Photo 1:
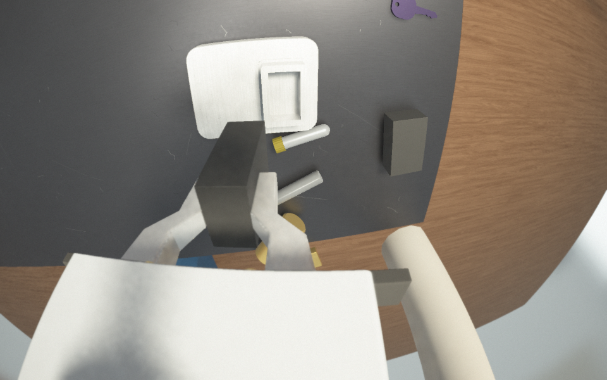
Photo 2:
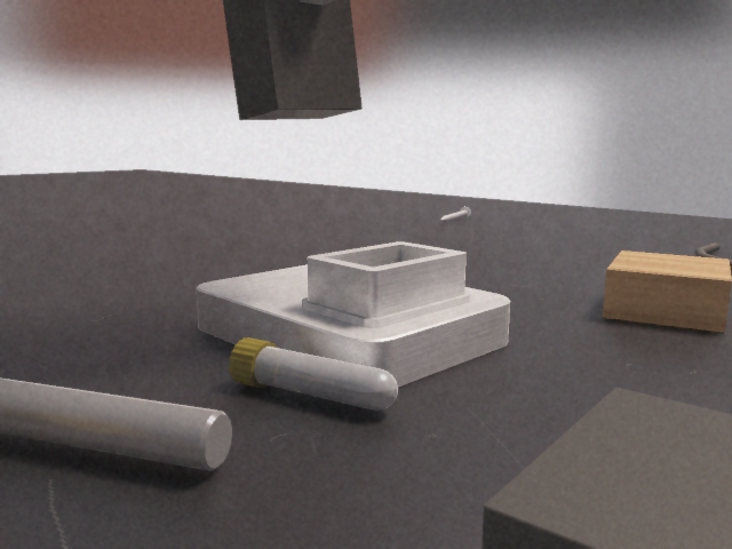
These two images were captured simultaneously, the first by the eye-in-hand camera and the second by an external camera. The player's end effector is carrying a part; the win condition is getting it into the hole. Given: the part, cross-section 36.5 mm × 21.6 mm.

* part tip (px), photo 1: [249, 148]
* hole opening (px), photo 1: [285, 96]
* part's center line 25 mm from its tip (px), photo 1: [241, 172]
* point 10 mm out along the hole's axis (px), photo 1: [286, 101]
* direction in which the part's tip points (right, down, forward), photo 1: [0.00, -0.63, 0.77]
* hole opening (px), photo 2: [388, 254]
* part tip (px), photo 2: [302, 114]
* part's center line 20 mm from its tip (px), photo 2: [294, 54]
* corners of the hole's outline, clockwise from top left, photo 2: [324, 257], [401, 244], [449, 252], [373, 267]
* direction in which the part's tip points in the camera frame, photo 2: [0.12, 0.99, 0.13]
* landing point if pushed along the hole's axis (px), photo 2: [303, 250]
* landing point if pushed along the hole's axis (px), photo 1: [250, 119]

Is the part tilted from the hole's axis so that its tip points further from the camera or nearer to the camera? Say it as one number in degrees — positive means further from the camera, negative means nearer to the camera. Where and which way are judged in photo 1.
-1

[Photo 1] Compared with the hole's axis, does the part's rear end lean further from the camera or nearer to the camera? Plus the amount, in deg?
1° further

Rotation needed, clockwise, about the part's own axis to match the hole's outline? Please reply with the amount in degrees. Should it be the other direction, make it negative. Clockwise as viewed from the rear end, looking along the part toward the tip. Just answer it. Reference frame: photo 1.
0

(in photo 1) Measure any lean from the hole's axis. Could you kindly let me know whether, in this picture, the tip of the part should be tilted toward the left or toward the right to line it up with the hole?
The tip should be tilted toward the left.

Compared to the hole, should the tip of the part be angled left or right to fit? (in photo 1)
Left.

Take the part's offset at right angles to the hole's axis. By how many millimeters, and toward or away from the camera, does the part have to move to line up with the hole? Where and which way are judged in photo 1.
15.0 mm toward the camera.

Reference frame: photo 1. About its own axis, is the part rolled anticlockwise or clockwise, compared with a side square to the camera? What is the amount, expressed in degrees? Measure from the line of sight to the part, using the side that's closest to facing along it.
22° anticlockwise

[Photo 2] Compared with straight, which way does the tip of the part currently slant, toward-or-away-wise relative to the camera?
Toward the camera

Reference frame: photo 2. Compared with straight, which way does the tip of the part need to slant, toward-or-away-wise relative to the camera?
Away from the camera

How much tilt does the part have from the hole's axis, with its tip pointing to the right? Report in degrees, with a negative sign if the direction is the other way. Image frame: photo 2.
7

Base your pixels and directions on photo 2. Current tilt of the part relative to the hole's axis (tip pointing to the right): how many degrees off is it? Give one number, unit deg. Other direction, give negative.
7
